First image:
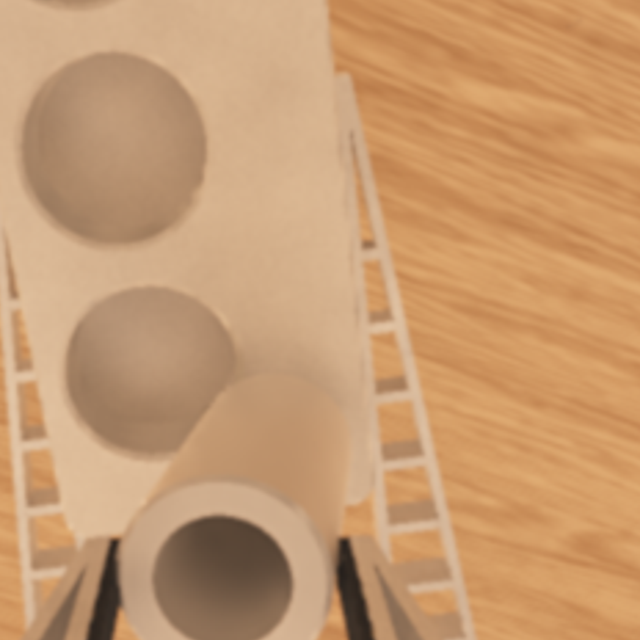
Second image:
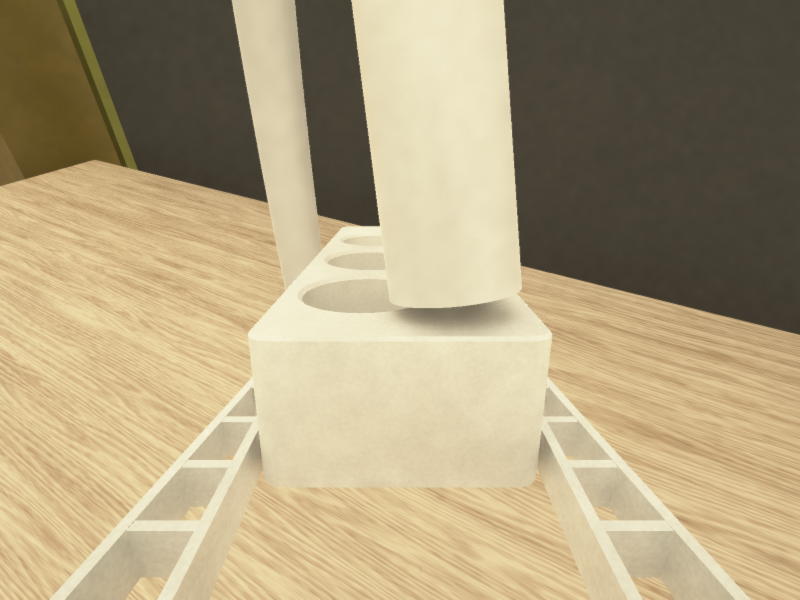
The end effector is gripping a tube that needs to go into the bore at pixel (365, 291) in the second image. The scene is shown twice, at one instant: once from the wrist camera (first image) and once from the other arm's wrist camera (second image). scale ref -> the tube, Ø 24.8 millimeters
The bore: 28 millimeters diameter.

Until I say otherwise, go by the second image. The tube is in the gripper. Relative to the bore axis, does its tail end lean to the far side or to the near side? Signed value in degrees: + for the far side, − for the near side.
+6
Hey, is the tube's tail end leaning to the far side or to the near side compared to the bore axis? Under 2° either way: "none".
Far side
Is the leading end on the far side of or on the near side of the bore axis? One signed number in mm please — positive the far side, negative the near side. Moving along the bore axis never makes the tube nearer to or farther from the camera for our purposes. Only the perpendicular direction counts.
-13.8
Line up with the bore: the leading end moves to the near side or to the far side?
Far side
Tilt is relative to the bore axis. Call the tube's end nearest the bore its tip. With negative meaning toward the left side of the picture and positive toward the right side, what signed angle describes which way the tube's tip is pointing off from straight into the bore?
+7°
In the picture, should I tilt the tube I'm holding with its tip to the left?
Yes
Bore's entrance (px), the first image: (151, 374)
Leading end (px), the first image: (274, 449)
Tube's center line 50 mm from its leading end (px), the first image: (234, 550)
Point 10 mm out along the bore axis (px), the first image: (147, 391)
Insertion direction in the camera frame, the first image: [0.01, -0.36, 0.93]
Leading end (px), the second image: (454, 292)
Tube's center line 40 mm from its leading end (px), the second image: (432, 64)
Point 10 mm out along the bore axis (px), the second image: (364, 246)
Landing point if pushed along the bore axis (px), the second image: (453, 311)
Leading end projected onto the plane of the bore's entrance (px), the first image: (273, 441)
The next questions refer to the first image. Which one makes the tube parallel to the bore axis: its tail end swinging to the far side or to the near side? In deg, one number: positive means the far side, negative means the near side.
+5
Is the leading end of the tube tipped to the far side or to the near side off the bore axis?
Far side
